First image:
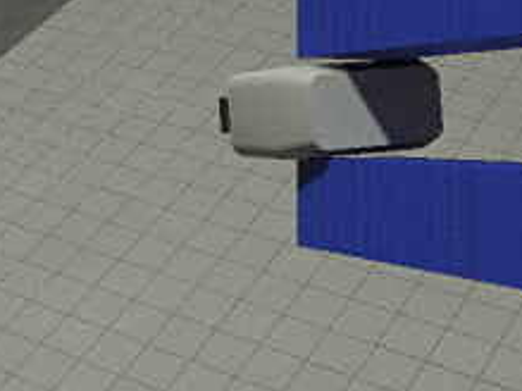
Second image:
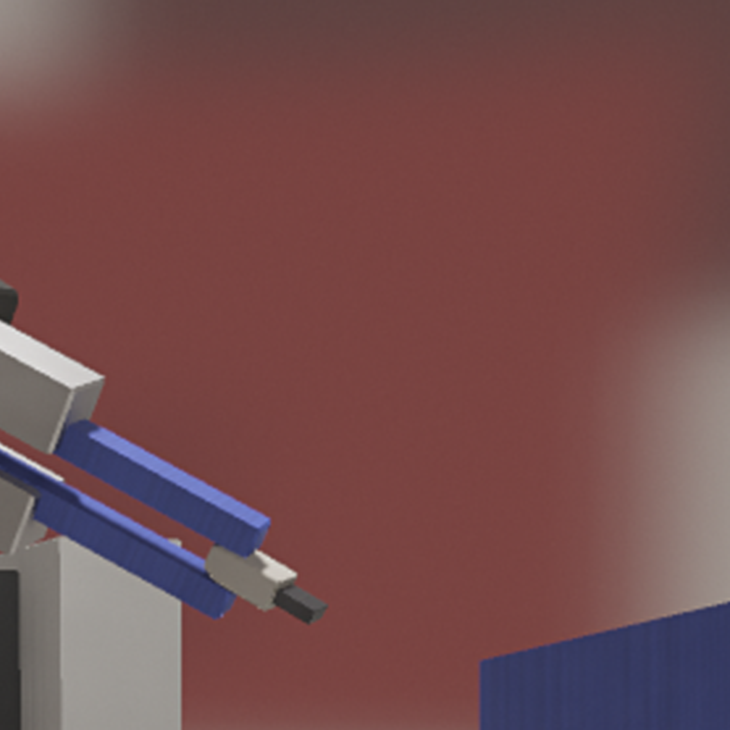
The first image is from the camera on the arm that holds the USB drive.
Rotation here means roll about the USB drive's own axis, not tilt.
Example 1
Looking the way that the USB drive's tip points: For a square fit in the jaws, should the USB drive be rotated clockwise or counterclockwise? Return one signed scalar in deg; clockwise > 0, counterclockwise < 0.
5
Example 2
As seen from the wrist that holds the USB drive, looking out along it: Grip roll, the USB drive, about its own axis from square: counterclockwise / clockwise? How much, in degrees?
5° counterclockwise
